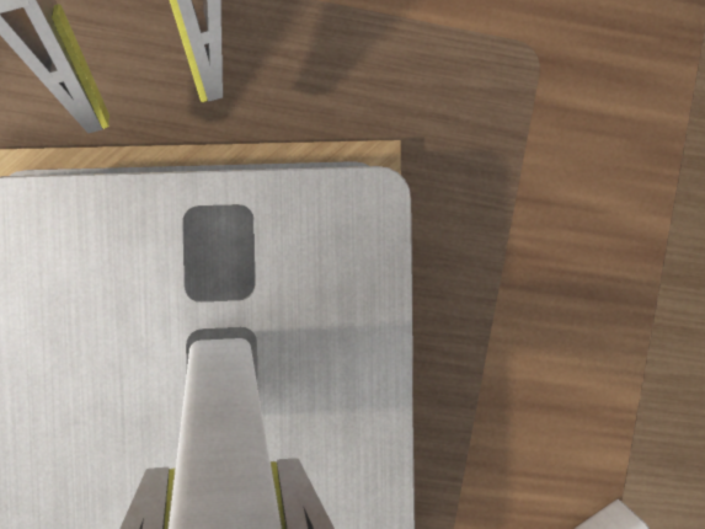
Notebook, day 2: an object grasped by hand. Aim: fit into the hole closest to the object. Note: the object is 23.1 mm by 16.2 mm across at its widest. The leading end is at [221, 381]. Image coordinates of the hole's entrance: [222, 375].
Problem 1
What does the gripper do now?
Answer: It's lined up and straight, so slide it straight in.
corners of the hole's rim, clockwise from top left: [185, 329], [256, 326], [258, 420], [188, 424]
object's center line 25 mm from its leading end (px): [222, 428]
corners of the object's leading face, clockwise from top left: [191, 342], [248, 339], [250, 420], [193, 423]
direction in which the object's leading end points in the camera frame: [-0.09, -0.04, 1.00]
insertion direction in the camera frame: [-0.09, -0.04, 1.00]
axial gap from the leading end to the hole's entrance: 4 mm
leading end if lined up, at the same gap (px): [222, 381]
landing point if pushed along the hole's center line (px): [220, 374]
